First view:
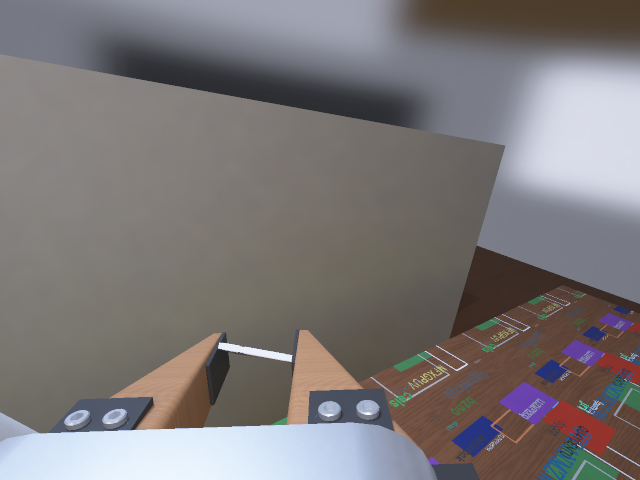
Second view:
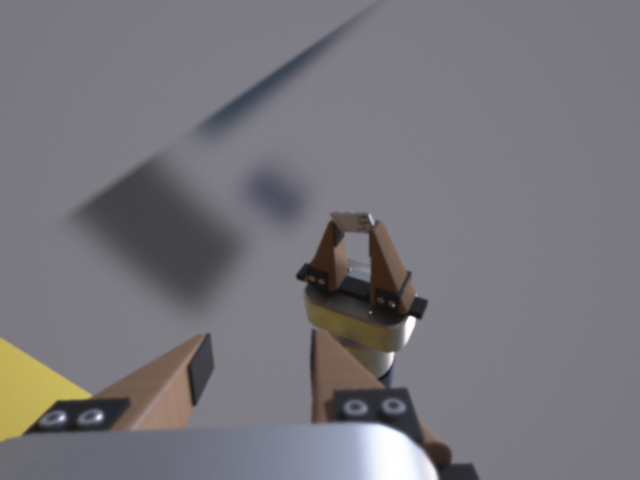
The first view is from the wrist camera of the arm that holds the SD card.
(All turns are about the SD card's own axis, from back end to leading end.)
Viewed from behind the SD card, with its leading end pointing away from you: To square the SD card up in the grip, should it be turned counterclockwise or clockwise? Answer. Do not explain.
counterclockwise
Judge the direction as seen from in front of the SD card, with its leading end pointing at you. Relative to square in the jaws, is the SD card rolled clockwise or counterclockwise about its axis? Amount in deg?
counterclockwise, 12 degrees
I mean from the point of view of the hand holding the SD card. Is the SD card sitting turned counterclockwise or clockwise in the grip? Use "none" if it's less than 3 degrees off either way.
clockwise
